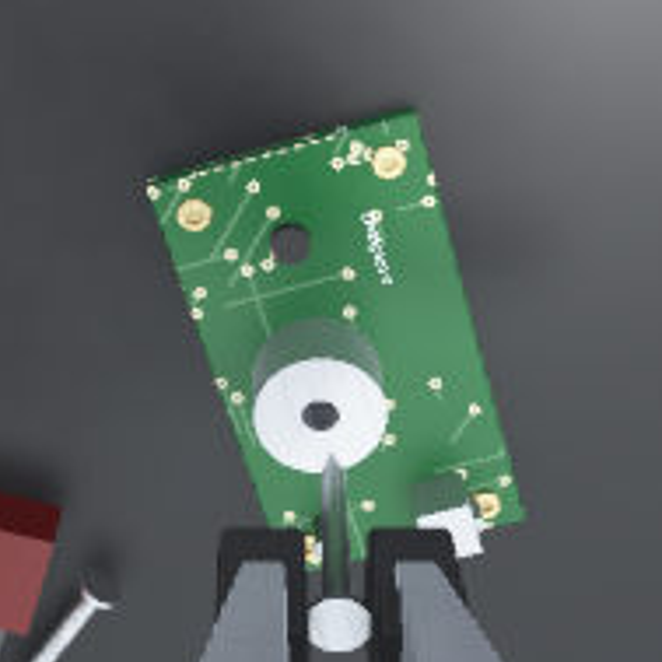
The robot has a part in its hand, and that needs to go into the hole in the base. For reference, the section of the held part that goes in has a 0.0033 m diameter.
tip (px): (332, 454)
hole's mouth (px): (320, 416)
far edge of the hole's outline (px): (321, 431)
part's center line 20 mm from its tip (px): (335, 553)
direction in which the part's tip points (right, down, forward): [0.03, -0.38, 0.93]
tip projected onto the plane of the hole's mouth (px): (328, 410)
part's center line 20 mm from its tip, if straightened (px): (340, 553)

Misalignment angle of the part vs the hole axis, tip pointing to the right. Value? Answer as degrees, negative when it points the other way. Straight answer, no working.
+1.6

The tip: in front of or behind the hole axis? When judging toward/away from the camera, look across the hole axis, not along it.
in front
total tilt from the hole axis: 1.6 degrees
